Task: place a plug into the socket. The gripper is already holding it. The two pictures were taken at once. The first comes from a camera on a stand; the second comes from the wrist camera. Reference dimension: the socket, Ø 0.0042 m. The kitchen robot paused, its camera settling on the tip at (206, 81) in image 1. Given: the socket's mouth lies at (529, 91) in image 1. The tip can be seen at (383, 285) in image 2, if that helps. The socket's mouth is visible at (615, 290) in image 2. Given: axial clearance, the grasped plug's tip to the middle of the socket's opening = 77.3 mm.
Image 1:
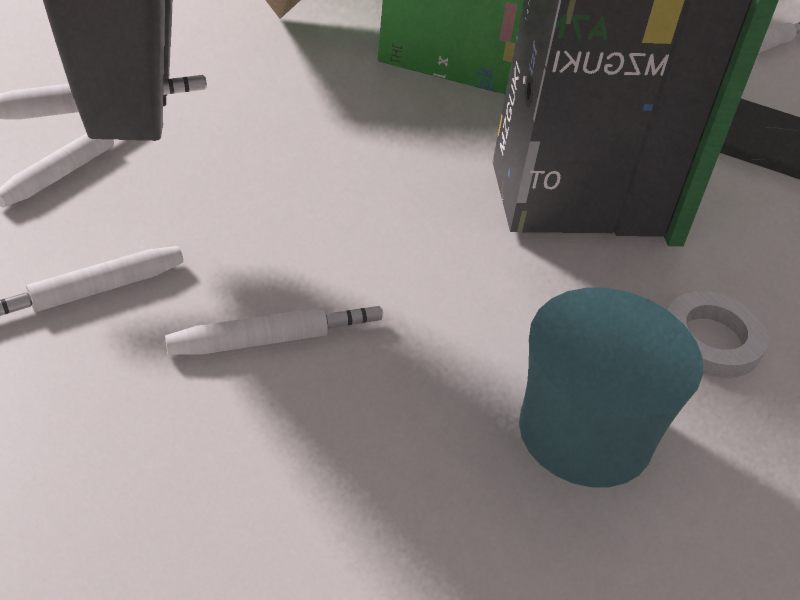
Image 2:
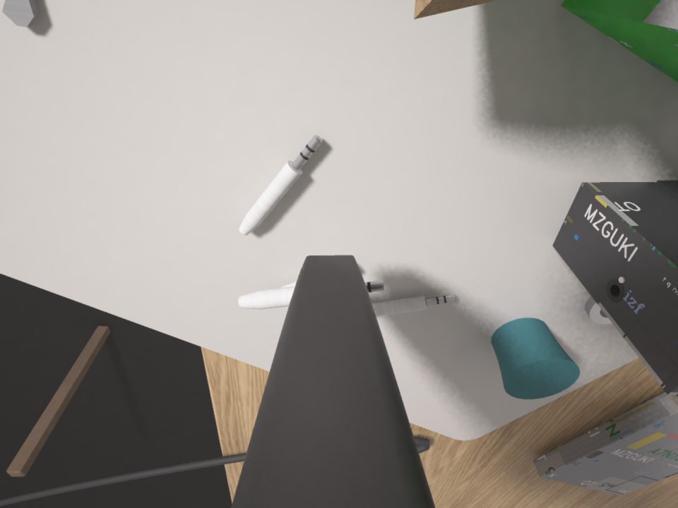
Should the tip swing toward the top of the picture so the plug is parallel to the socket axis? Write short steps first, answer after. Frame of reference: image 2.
Tip at (383, 285)
30 mm back along its center line: (296, 295)
If it were straight, that would be at (292, 286)
The difference has a component of 9.7 px toward the bottom of the picture
At about 3.0 px/mm, that's 9.7 / 3.0 = 3.2 mm
Its tail end leans asin(3.2 / 30) = 6° that way, so its tip points toward the top of the picture
Final answer: No
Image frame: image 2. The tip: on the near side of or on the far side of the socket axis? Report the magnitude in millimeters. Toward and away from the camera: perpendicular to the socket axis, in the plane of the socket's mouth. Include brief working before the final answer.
Image 2: tip at (383, 285), socket at (615, 290)
Image 1: tip at (206, 81), socket at (529, 91)
Let g be the gap along the axis, d the offset away from image 2's camera, and s the offset downward in image 2
s ≈ -2.3 mm
In image 2 it looks 60.8 mm out along the axis: 0.79 g + 0.61 d + 0.01 s = 60.8
In image 1 it looks 0.1 mm across the axis (down is positive): 0.98 d - 0.2 s = 0.1
Solving: g = 77.3 mm, d = -0.4 mm
Final answer: 0.4 mm to the near side
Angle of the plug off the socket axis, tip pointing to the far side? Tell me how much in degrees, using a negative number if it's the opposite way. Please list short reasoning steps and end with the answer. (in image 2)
If it were straight, the plug would be seen about 82° from end-on
It's seen about 92° from end-on
Its tail end leans 92 - 82 = 10° to the far side, so its tip points to the near side
Final answer: -10
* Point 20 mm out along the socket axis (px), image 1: (447, 88)
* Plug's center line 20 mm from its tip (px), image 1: (119, 92)
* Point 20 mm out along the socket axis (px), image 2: (555, 291)
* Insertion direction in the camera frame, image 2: [1.00, -0.01, 0.02]
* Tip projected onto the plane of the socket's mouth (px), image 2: (615, 283)
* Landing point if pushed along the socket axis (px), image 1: (526, 91)
